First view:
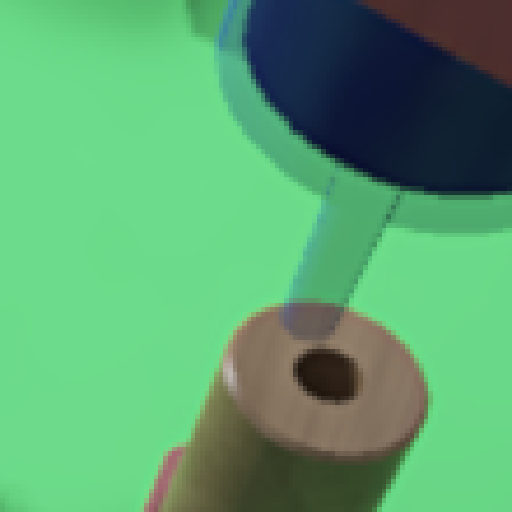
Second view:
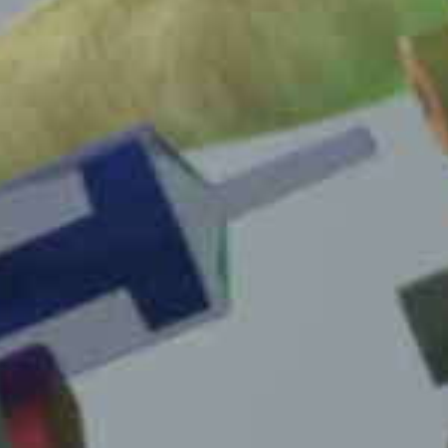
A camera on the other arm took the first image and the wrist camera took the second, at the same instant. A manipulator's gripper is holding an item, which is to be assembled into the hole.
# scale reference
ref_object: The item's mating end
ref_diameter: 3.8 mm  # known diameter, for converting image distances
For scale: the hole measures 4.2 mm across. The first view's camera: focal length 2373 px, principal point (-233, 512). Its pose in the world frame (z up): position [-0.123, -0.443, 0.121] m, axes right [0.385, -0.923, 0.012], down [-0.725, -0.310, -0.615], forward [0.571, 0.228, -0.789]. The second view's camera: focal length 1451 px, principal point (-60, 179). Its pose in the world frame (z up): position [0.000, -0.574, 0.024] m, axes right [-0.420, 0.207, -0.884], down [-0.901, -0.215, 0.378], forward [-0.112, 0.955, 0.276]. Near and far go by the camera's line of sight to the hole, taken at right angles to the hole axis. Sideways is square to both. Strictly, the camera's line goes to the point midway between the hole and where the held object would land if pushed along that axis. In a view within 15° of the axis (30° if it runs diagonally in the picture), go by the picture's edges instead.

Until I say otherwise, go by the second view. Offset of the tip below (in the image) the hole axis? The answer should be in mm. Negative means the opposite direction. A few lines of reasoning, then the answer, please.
Tip at (370, 139), hole at (425, 100)
Gap along the axis ≈ 5.5 mm
Pushed straight in, it lands at (427, 115)
Its miss has a component of 15.5 px toward the bottom of the picture
Scale that way ≈ 11.08 px/mm
Offset = 15.5 / 11.08 = 1.4 mm
Answer: 1.4

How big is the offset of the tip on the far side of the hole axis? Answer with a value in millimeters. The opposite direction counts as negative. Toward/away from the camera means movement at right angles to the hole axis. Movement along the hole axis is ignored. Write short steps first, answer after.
The second view: tip at (370, 139), hole at (425, 100)
The first view: tip at (307, 321), hole at (328, 375)
Let g be the gap along the axis, d the offset away from the second view's camera, and s the offset downward in the second view
s ≈ 1.4 mm
In the second view it looks 5.8 mm out along the axis: 0.99 g + 0.13 d = 5.8
In the first view it looks -2.3 mm across the axis (right is positive): -0.97 d + 0.26 s = -2.3
Solving: g = 5.5 mm, d = 2.7 mm
Answer: 2.7

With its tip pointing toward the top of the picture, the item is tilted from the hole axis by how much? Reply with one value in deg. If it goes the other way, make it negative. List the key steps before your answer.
Tip at (370, 139)
30 mm back along its center line: (72, 265)
If it were straight, that would be at (72, 265)
The difference has a component of 0.0 px toward the top of the picture
At about 10.47 px/mm, that's 0.0 / 10.47 = 0.0 mm
Its back end leans asin(0.0 / 30) = 0° that way
Answer: 0

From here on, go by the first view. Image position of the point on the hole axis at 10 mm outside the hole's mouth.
(382, 259)

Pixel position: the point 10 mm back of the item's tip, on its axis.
(361, 198)

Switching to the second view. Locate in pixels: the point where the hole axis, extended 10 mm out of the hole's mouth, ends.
(319, 144)

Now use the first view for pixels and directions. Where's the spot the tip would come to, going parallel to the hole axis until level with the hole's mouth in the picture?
(280, 383)
